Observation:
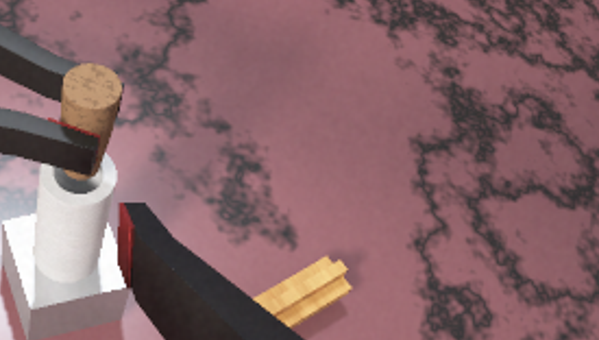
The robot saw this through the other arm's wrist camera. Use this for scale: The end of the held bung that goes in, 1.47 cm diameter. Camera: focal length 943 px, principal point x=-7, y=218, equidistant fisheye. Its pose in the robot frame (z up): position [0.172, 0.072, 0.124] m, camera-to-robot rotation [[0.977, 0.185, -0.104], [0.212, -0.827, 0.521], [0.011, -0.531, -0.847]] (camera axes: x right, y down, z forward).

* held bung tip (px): x=80, y=164
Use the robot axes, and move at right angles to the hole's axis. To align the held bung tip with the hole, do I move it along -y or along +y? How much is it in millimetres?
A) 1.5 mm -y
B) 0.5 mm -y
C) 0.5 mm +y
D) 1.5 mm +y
D
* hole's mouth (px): x=78, y=173
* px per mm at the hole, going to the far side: 2.7
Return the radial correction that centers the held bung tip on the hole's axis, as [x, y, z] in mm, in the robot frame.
[-0.3, 1.5, 0.0]
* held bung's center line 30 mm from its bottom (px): x=90, y=99
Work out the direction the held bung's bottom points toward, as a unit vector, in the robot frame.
[0.00, 0.00, -1.00]
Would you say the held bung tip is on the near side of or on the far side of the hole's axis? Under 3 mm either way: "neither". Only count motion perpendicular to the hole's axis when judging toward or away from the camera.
neither
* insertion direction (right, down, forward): [-0.01, 0.53, 0.85]
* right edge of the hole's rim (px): x=103, y=176
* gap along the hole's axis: 6.8 mm
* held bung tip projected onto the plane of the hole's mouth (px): x=78, y=177
